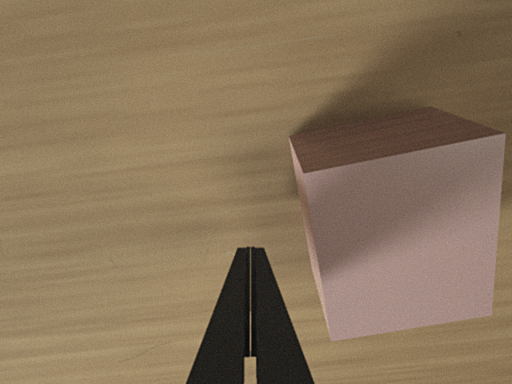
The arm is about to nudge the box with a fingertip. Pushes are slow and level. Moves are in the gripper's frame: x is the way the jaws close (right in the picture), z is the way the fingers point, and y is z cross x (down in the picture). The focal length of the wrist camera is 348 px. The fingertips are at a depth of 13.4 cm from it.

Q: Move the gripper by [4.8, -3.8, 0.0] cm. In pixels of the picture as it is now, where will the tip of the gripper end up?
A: [389, 166]

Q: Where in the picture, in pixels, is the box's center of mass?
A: [383, 219]

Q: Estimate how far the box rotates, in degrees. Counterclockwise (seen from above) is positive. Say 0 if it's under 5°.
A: -39
